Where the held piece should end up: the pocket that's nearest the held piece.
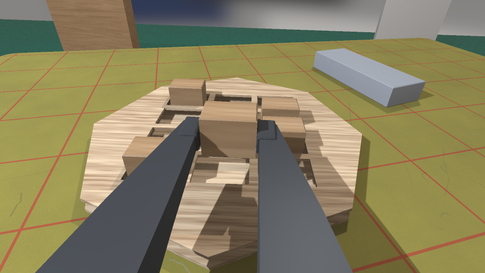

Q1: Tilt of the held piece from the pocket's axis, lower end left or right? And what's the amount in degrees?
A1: 0.0°

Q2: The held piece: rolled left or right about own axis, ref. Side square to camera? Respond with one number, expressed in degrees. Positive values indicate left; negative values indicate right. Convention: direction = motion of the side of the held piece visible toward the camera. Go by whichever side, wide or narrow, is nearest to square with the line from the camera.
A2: +5.8

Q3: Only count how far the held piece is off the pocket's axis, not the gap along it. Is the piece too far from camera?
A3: No

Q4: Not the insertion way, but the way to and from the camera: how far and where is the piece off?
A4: 4.9 mm too close to the camera
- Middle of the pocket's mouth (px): [221, 168]
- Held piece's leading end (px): [230, 147]
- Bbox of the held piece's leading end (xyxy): [203, 137, 254, 158]
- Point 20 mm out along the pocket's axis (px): [220, 138]
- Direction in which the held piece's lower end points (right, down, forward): [-0.04, 0.84, 0.55]
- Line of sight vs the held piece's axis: 52.9°
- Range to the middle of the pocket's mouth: 14.3 cm
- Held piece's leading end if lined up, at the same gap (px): [220, 141]
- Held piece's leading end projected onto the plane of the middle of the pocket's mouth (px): [230, 174]
